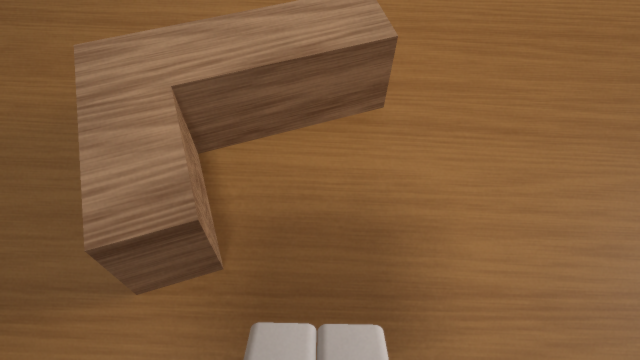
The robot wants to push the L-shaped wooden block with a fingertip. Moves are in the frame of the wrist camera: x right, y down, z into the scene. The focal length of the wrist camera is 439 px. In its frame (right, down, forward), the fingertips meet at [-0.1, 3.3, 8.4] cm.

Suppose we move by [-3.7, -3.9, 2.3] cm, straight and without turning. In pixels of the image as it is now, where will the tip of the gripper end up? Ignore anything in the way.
[165, 154]

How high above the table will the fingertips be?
1.3 cm

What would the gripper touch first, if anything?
The L-shaped wooden block

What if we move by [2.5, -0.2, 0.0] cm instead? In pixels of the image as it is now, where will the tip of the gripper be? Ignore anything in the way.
[446, 342]

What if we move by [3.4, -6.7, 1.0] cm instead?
[472, 22]

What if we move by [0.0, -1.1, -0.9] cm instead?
[316, 312]

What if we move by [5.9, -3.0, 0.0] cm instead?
[627, 194]
